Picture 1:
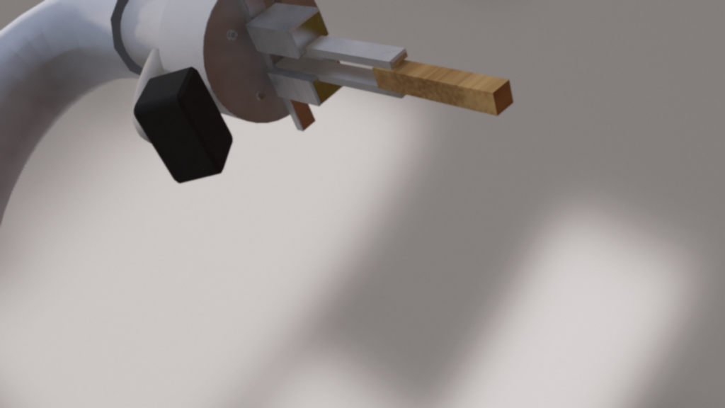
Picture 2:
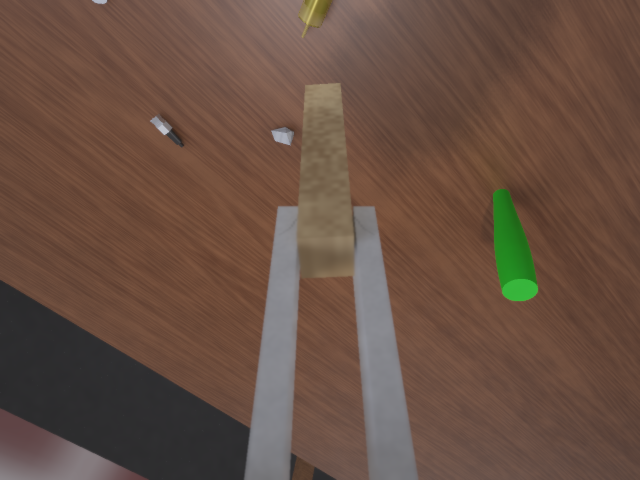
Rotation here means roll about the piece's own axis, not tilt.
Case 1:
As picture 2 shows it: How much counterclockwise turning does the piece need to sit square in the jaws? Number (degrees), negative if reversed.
-3.7
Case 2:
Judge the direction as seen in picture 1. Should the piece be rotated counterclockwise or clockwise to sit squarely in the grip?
counterclockwise
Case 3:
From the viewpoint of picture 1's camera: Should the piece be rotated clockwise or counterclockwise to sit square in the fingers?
counterclockwise
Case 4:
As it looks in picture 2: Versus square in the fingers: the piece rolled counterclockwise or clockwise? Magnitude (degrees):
3.7° counterclockwise
